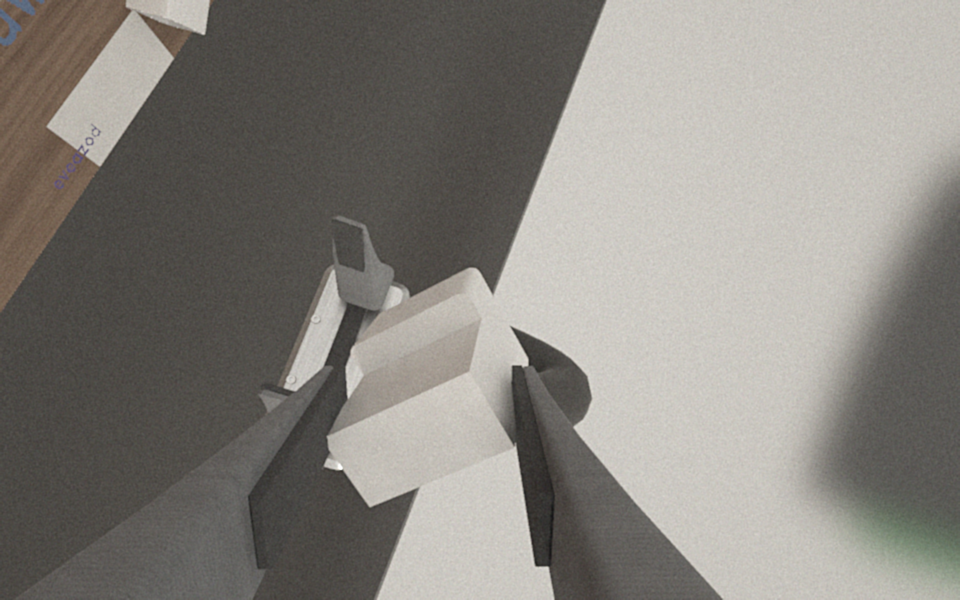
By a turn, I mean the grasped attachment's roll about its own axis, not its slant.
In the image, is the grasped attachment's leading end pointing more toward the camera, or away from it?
away
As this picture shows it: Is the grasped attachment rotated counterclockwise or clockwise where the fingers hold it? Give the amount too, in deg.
counterclockwise, 29°
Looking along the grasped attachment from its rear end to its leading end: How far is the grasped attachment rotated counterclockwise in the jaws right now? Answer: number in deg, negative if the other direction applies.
29
